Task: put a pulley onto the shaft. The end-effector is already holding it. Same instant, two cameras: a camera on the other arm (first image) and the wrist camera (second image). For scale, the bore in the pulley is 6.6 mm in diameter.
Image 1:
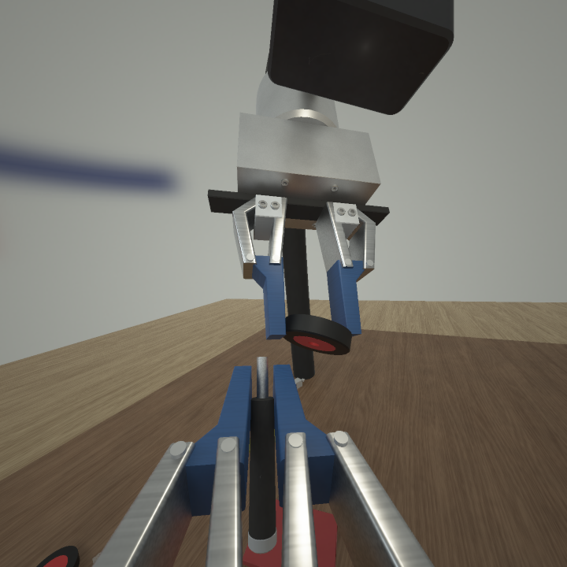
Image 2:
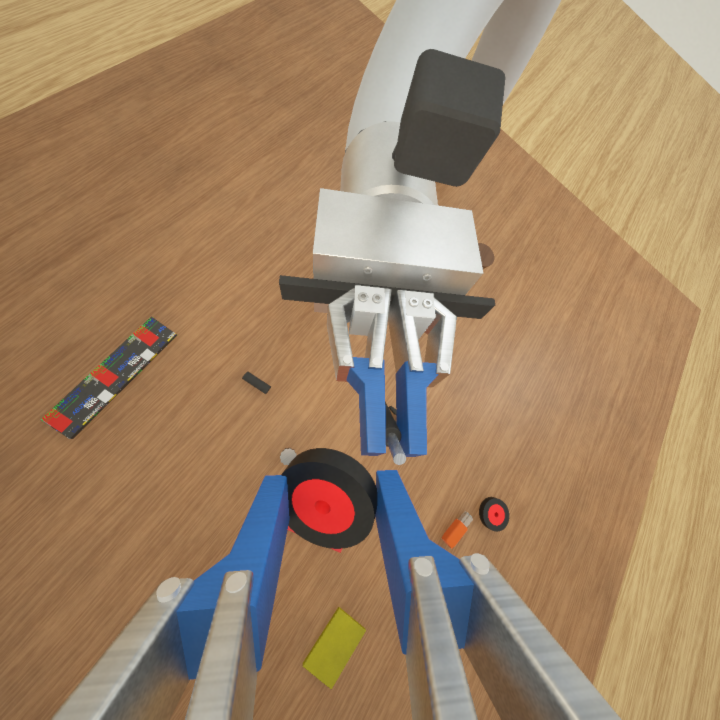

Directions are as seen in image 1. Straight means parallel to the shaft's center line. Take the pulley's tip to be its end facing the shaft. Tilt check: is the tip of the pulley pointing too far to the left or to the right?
left

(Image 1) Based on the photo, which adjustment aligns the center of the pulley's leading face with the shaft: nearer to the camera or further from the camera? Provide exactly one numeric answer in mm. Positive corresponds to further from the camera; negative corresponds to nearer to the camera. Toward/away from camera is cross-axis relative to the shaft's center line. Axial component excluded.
-14.5

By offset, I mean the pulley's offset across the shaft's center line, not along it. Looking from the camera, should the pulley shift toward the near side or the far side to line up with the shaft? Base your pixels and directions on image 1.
Near side

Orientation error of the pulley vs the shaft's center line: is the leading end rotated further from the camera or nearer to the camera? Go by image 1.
nearer

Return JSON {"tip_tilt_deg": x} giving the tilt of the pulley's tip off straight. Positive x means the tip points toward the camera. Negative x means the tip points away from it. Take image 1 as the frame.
{"tip_tilt_deg": 7}
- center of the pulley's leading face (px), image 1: [313, 344]
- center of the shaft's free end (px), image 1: [262, 357]
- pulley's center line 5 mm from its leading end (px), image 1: [315, 335]
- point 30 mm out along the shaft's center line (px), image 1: [262, 301]
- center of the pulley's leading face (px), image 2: [330, 489]
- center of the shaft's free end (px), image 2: [399, 459]
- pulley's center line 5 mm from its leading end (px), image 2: [326, 498]
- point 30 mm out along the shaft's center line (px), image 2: [420, 509]
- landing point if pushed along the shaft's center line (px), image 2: [330, 478]
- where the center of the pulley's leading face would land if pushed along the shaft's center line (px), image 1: [314, 356]

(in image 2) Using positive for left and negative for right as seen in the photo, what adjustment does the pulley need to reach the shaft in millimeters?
-32.0 mm
